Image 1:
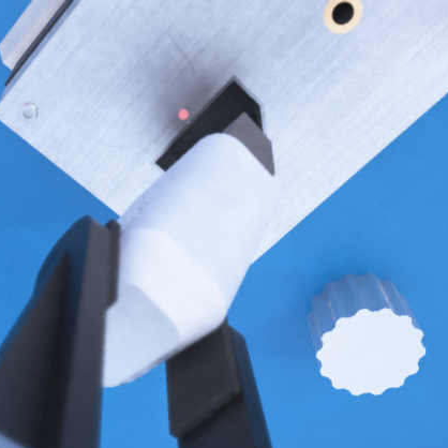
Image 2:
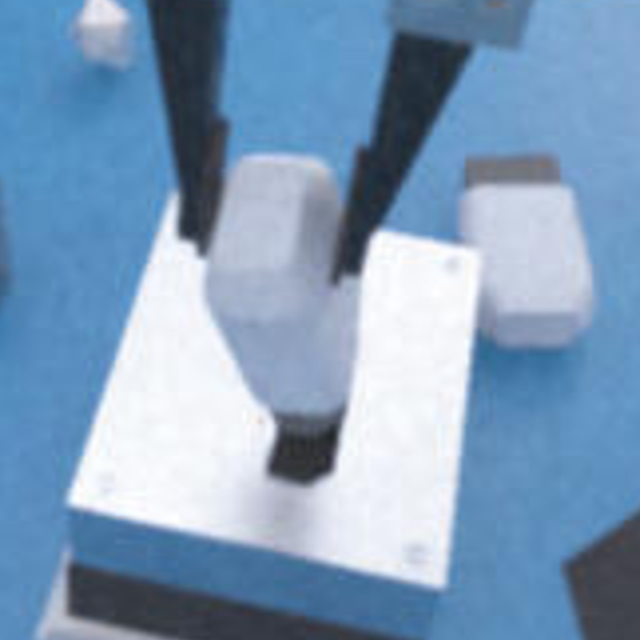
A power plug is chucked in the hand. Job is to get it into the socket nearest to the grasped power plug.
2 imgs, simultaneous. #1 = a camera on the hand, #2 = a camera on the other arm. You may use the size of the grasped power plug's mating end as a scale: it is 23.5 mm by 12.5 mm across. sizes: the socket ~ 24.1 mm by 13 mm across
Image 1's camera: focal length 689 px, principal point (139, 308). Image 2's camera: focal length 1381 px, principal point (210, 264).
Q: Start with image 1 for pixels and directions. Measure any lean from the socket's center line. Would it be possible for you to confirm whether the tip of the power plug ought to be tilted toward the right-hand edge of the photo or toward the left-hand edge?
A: It ought to be tilted toward the left-hand edge.
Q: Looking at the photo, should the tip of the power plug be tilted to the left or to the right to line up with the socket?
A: To the left.
